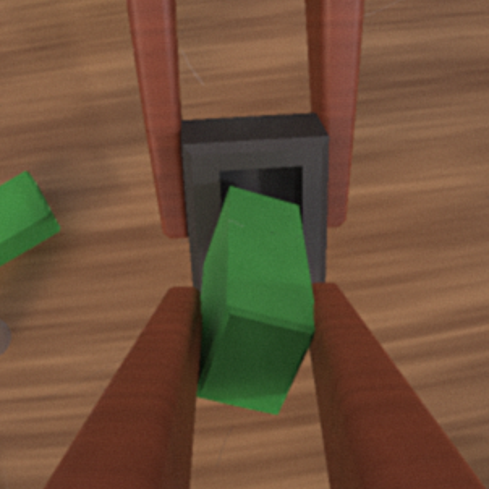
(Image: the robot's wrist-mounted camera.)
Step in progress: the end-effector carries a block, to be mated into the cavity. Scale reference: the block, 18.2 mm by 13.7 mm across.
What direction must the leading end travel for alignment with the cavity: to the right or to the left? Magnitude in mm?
Right, 3.2 mm
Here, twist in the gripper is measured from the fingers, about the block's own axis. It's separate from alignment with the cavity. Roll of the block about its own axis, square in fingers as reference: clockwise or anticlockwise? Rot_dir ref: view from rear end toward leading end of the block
Clockwise
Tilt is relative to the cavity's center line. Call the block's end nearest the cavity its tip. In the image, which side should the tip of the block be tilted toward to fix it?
Left
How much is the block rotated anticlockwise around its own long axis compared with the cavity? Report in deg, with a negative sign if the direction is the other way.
-19.4
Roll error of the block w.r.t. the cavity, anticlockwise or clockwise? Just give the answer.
Clockwise
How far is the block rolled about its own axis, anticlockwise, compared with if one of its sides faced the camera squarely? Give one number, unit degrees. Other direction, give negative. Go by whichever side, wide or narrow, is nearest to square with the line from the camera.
-19.0
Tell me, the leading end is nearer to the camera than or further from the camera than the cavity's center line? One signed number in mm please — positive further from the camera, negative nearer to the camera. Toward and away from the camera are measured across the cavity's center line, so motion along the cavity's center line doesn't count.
1.8
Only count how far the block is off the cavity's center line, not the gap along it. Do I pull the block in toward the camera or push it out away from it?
Pull it in toward the camera, 1.8 mm.
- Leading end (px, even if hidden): [250, 233]
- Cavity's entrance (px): [262, 216]
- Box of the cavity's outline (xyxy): [219, 165, 302, 263]
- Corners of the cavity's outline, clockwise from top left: [219, 171], [302, 165], [302, 257], [224, 263]
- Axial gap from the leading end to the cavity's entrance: 2.7 mm
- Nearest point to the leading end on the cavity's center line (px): [263, 222]
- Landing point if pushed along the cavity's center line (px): [248, 227]
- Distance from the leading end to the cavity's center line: 3.6 mm
